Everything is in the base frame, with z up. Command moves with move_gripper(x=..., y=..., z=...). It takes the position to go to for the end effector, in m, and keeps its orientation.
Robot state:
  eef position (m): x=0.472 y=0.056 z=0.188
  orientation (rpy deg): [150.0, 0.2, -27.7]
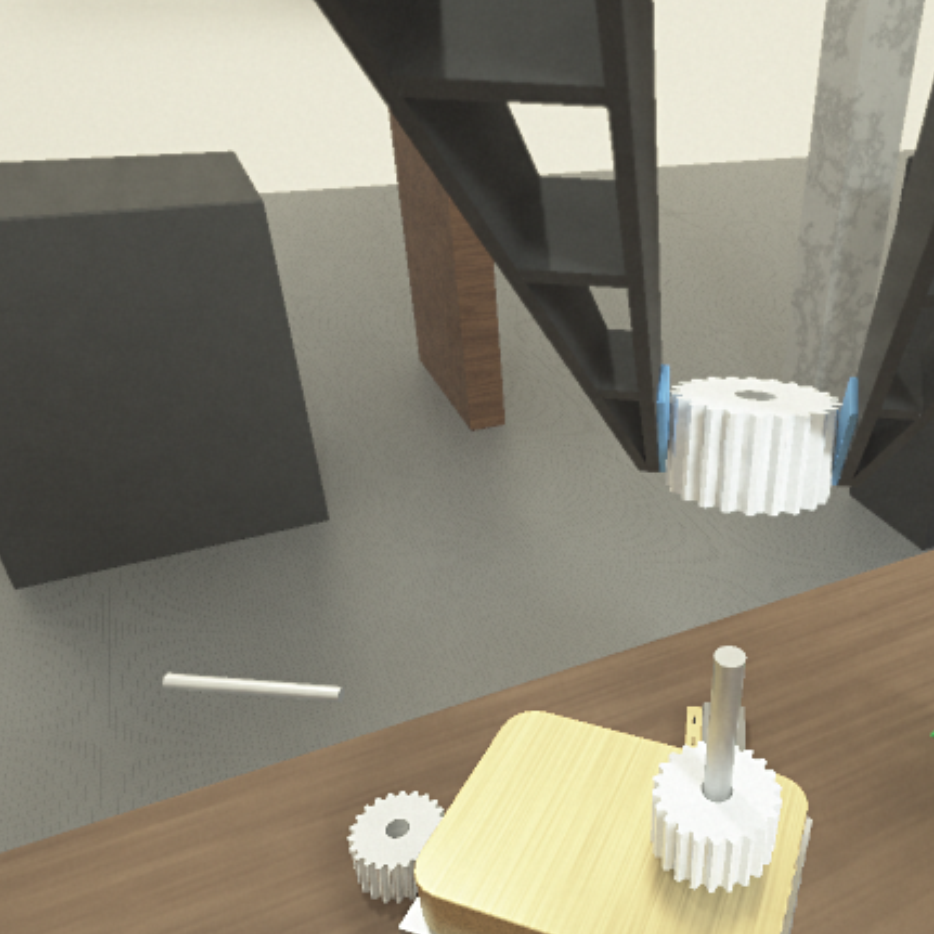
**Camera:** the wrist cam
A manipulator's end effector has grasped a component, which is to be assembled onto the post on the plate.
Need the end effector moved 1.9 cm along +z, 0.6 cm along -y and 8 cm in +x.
move_gripper(x=0.552, y=0.050, z=0.207)
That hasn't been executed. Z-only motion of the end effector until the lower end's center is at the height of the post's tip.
move_gripper(x=0.472, y=0.056, z=0.146)
